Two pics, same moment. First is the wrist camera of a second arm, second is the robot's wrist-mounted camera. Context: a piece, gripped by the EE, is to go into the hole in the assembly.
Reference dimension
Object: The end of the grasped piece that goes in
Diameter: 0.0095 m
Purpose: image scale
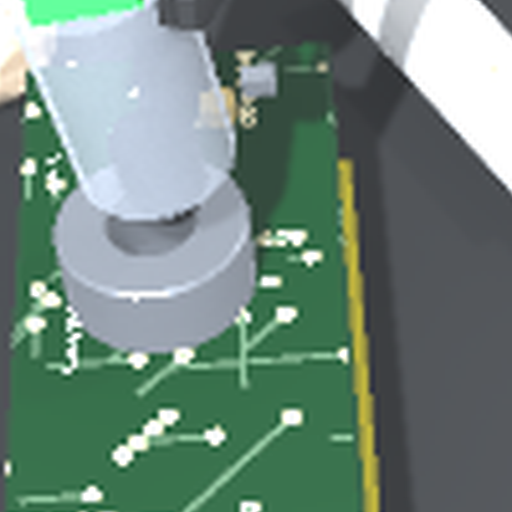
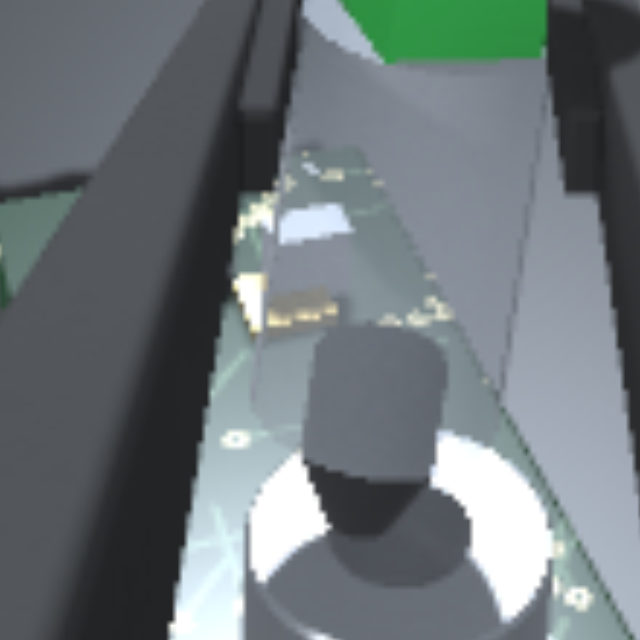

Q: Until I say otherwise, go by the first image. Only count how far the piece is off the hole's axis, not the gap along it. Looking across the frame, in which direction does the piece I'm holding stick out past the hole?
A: To the right.

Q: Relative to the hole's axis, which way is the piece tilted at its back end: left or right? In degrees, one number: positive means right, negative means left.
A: -7

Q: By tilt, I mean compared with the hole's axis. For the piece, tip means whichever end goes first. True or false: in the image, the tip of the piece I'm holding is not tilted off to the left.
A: True
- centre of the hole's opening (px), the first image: [150, 222]
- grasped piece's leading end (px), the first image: [176, 207]
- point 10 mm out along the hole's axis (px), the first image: [138, 158]
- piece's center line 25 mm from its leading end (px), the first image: [117, 52]
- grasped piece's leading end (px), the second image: [358, 514]
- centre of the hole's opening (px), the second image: [400, 531]
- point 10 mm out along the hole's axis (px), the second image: [406, 410]
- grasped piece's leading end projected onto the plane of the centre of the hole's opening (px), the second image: [357, 539]
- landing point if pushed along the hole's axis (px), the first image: [178, 220]

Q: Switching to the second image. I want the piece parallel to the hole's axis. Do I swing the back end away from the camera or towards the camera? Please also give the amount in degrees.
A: towards, 6°

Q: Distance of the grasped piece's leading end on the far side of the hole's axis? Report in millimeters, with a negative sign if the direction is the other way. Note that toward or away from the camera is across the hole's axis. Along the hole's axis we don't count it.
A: -0.9
